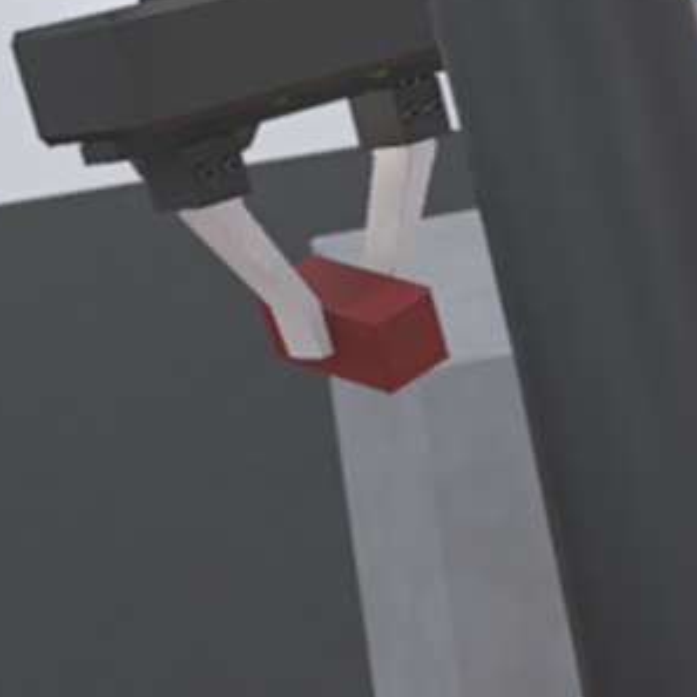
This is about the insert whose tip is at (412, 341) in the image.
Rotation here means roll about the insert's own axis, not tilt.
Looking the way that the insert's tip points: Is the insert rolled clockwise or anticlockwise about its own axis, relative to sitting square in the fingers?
Clockwise
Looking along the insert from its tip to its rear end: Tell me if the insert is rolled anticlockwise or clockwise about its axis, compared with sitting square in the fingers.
Anticlockwise
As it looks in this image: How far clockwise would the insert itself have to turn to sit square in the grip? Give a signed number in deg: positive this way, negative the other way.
+10
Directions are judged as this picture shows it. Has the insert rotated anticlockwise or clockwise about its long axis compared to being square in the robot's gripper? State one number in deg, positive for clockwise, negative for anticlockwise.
-10
